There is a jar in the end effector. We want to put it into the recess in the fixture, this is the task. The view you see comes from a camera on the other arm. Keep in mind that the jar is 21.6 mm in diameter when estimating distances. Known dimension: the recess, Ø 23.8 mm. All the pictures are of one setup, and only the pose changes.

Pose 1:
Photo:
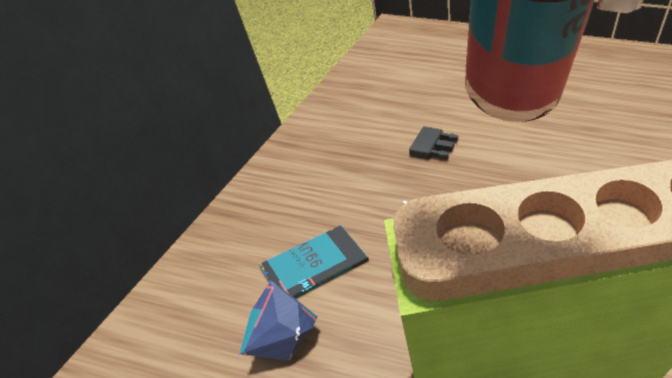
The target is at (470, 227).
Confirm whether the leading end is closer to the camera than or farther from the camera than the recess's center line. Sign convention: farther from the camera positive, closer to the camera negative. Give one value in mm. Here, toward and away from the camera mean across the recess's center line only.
-7

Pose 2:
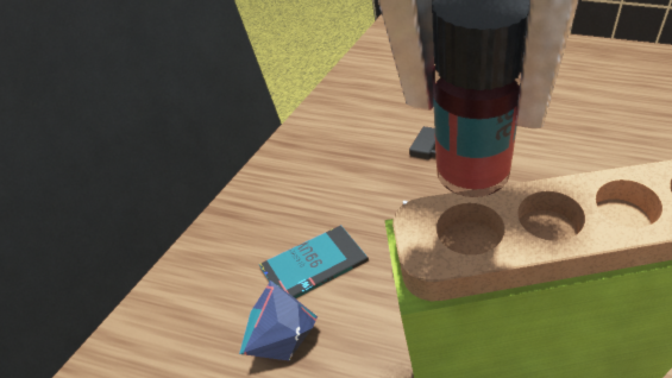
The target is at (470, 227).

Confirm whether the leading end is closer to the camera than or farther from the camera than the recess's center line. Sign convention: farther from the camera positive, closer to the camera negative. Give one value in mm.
0

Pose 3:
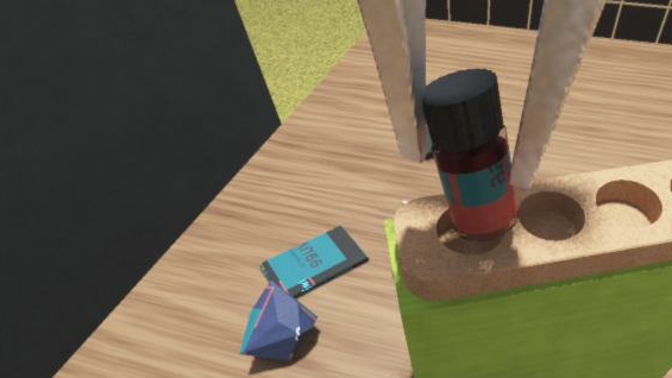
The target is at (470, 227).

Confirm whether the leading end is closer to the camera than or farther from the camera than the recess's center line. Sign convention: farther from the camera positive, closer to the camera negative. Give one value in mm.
-1

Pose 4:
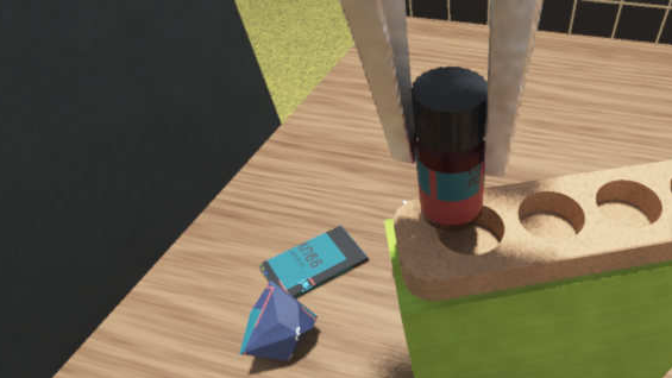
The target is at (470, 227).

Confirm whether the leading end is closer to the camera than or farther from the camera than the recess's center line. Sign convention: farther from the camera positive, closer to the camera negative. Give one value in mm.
+7

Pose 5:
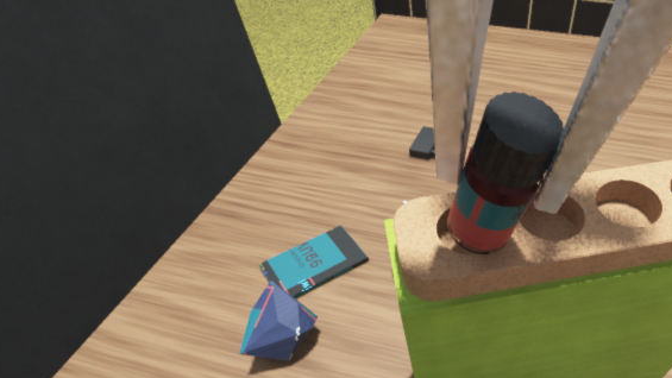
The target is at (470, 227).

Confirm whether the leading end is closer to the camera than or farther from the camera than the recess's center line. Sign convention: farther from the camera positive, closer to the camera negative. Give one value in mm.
-3

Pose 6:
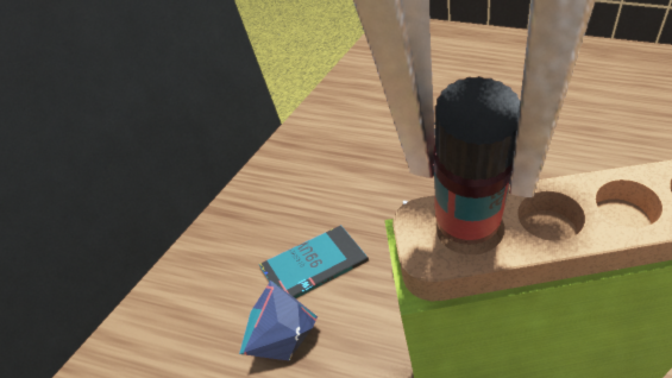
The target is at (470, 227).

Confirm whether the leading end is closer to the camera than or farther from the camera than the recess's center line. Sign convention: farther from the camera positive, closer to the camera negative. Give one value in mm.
-2

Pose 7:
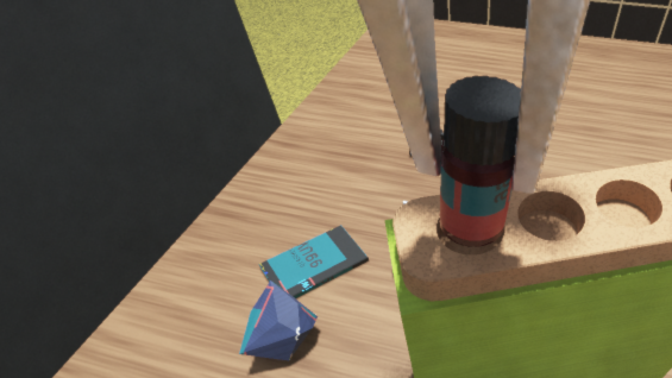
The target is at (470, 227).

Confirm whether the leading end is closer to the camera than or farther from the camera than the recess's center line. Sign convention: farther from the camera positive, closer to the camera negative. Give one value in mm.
-2

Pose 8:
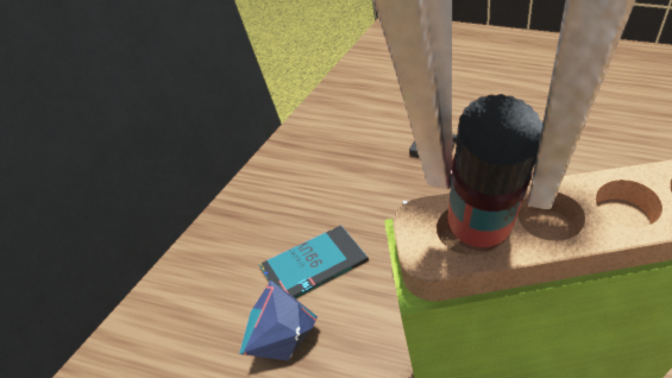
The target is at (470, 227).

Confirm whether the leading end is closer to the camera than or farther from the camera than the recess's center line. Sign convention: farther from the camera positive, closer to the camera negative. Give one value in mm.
-1
